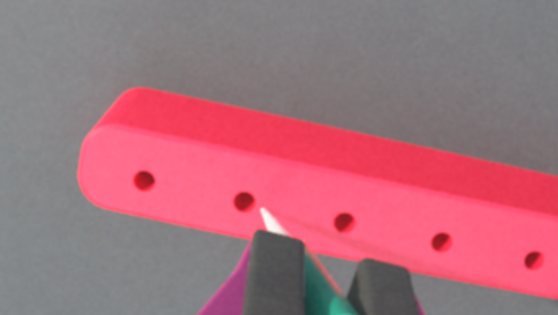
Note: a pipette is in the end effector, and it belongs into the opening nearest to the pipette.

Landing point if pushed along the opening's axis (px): [263, 208]
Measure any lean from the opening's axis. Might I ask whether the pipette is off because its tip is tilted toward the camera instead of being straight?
No
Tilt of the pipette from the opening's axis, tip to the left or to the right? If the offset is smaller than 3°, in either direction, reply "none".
Left
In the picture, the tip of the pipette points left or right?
left
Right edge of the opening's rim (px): [255, 203]
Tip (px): [263, 210]
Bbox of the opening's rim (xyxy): [233, 191, 255, 212]
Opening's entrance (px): [244, 202]
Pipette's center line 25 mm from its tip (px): [279, 235]
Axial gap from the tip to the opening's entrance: 1.5 mm
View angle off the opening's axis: 21.0°
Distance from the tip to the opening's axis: 5.2 mm
